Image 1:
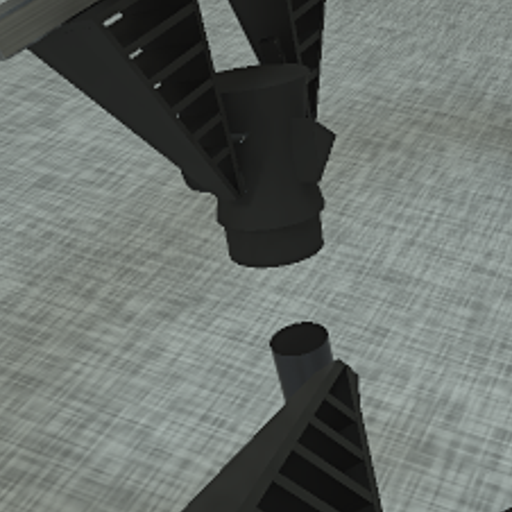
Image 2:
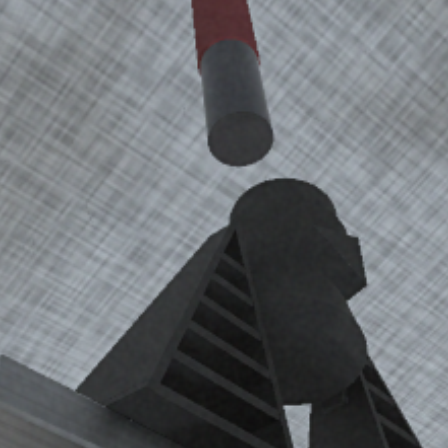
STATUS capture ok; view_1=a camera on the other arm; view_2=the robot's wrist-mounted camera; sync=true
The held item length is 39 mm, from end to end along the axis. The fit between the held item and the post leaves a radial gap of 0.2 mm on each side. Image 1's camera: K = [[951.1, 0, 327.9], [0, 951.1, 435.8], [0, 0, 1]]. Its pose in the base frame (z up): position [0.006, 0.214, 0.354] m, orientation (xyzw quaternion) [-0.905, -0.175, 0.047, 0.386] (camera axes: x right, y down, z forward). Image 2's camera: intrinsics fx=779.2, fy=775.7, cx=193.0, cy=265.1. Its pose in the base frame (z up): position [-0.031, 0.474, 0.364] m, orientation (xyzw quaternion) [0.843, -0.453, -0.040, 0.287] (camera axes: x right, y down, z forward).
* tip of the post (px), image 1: (298, 338)
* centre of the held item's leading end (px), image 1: (276, 249)
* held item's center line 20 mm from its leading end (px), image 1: (263, 165)
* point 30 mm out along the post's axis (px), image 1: (274, 235)
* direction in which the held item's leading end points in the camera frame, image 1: [0.12, 0.84, 0.53]
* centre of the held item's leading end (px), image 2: (282, 223)
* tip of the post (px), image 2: (240, 139)
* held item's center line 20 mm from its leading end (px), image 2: (286, 284)
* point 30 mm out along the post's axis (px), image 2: (253, 222)
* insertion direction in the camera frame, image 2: [-0.04, -0.68, 0.73]
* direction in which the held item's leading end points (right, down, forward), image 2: [0.06, -0.61, 0.79]
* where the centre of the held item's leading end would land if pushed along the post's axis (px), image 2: (266, 143)
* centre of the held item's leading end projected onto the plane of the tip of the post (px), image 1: (301, 351)
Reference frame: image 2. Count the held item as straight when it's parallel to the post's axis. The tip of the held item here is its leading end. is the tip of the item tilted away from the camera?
yes
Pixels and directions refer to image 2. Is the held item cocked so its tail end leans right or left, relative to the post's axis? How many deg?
4.6 degrees left
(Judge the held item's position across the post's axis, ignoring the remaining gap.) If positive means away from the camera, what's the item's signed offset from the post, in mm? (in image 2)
+2.3 mm
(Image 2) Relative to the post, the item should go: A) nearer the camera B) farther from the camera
A
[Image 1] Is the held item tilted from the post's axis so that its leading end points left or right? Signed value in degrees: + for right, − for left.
-4.4
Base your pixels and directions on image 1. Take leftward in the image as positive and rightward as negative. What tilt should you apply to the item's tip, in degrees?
-4.4°
